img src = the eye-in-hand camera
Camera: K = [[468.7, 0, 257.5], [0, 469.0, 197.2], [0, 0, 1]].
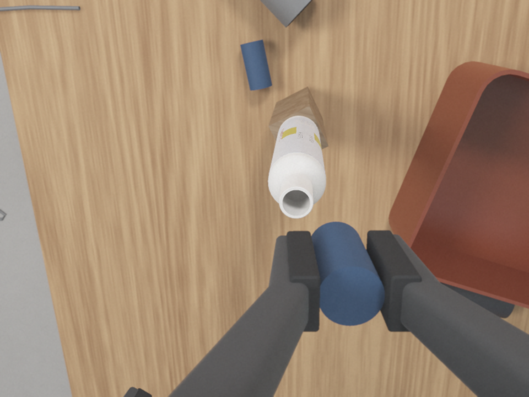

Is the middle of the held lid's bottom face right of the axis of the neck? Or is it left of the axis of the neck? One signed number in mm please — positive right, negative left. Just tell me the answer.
12
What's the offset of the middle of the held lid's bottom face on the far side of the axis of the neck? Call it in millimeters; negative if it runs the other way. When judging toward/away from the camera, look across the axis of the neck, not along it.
6
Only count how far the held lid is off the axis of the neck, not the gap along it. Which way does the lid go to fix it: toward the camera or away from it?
Toward the camera, 6 mm.
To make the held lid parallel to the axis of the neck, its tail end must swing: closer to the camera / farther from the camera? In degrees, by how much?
Farther, 3°
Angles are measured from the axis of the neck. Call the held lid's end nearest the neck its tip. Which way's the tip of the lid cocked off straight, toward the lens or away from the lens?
Away
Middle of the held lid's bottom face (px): (334, 245)
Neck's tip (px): (296, 203)
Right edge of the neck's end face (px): (313, 202)
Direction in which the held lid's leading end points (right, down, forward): [0.03, -0.29, 0.96]
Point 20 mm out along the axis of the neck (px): (295, 226)
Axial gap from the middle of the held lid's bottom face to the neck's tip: 24 mm
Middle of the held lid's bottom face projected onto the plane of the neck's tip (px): (330, 215)
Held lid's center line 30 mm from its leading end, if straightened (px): (342, 300)
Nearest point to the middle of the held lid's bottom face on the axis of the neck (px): (295, 231)
